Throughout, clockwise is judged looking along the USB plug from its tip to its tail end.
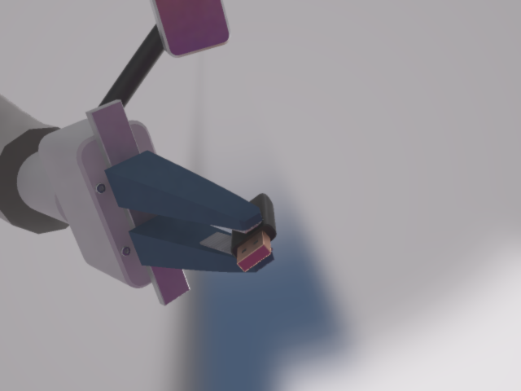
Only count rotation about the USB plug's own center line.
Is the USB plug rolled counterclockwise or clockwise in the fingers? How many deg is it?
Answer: counterclockwise, 22.7 deg
